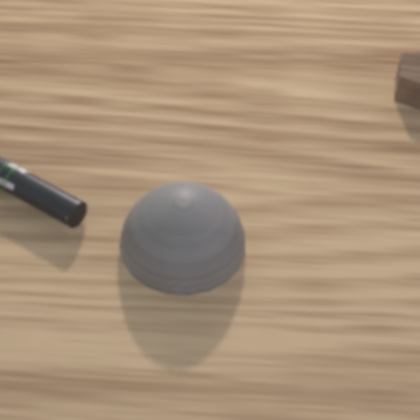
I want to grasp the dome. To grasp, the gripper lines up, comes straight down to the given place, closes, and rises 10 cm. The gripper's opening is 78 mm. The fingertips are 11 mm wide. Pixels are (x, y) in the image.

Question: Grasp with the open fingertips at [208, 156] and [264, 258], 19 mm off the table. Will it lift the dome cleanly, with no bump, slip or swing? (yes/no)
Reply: no
